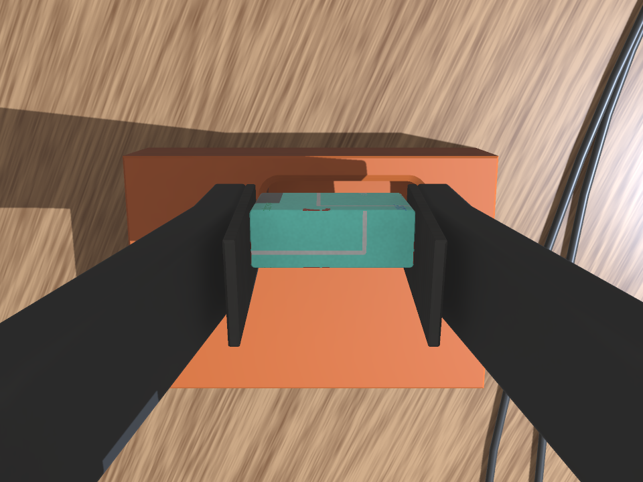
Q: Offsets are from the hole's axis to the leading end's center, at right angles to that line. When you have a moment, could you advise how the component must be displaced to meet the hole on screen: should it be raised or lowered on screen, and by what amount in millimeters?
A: Lowered, 1.9 mm
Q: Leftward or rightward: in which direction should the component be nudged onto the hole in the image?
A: Rightward
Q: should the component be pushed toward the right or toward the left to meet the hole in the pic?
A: toward the right
